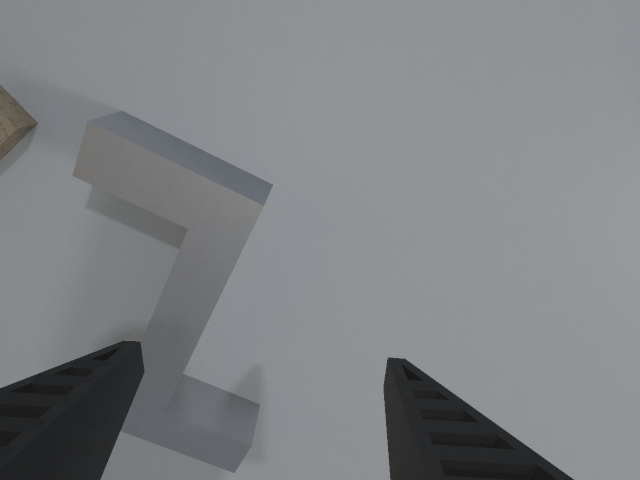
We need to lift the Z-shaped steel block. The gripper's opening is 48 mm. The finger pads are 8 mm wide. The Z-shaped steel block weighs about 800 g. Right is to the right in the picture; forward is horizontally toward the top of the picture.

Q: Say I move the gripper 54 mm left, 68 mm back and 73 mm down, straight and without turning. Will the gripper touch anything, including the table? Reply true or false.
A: false
